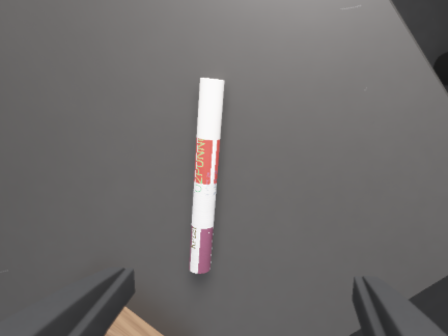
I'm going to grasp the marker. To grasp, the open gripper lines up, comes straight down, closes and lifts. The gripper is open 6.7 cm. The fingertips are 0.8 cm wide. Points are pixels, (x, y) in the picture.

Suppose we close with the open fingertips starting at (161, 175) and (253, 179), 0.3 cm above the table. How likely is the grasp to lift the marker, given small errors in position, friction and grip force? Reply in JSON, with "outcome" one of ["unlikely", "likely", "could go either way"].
{"outcome": "likely"}
